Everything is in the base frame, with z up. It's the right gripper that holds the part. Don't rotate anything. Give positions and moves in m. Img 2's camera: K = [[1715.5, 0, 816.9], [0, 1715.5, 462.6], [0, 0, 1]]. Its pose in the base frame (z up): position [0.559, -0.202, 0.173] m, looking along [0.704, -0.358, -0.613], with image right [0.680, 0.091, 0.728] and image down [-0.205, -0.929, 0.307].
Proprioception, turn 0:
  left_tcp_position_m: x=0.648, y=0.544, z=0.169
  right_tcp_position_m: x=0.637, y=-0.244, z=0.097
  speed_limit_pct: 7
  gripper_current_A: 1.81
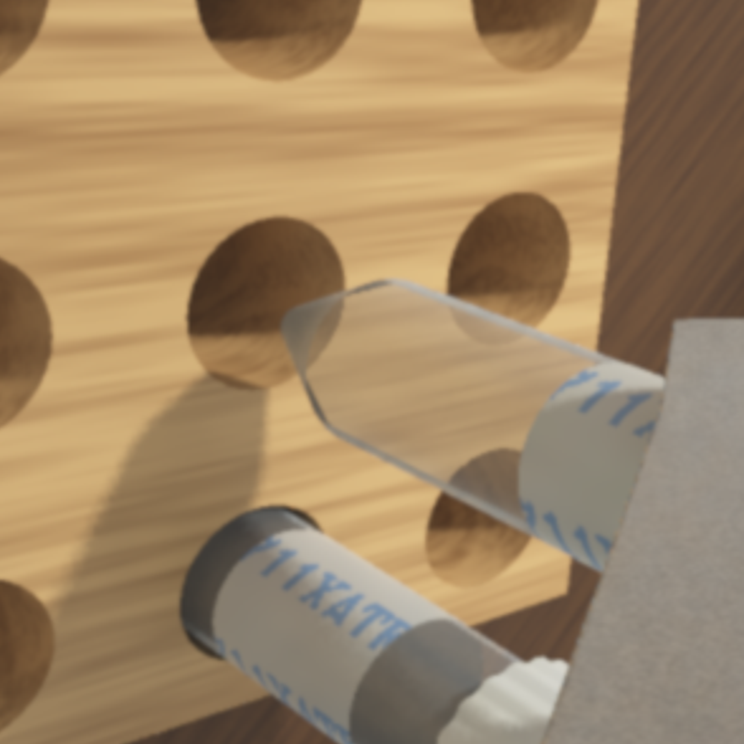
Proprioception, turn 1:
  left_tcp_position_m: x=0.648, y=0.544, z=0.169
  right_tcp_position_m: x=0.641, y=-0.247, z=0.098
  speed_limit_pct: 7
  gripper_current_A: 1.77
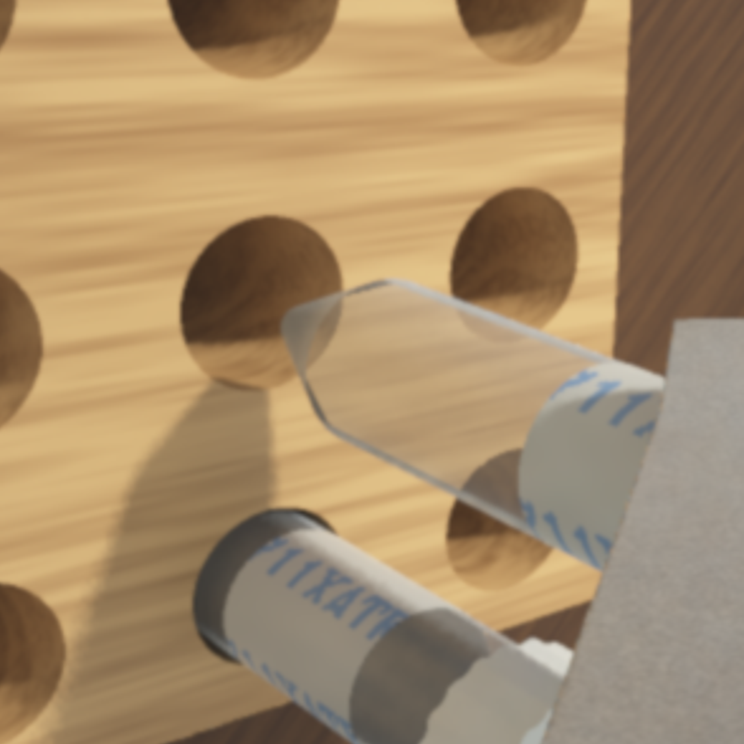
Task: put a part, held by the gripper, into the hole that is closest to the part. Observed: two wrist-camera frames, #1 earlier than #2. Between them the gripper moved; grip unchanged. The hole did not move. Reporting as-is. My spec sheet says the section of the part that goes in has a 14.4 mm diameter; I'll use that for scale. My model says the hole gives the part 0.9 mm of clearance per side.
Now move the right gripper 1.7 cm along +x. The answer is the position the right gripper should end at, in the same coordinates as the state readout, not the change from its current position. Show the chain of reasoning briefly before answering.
Now at x=0.641, y=-0.247, z=0.098
Move by x=0.017, y=0.000, z=0.000
x: 0.641 + 0.017 = 0.658
y: -0.247 + 0.000 = -0.247
z: 0.098 + 0.000 = 0.098
=> x=0.658, y=-0.247, z=0.098
